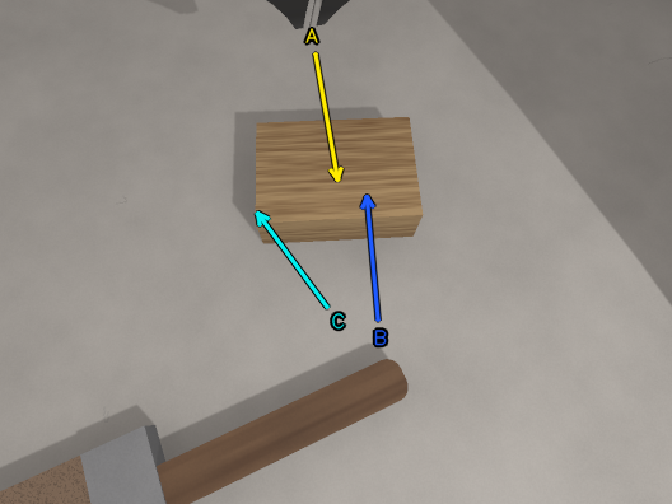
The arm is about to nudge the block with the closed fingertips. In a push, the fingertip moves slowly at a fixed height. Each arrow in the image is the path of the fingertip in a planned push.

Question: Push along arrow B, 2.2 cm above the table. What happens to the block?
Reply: It slides, and turns counterclockwise by about 10° (seen from above).
